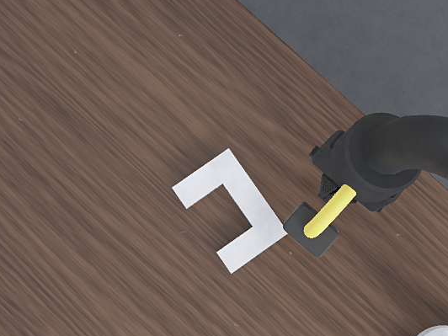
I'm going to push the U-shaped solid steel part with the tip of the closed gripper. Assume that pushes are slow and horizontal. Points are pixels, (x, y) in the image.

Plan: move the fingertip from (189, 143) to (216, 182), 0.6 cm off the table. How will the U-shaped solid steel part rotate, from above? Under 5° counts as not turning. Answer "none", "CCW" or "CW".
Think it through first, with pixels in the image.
In the image, it goes mostly down.
The center of mass is at (234, 206).
The push's line passes through the center of mass.
Pushing down, through the center of mass, slides it with almost no turn.
Answer: none
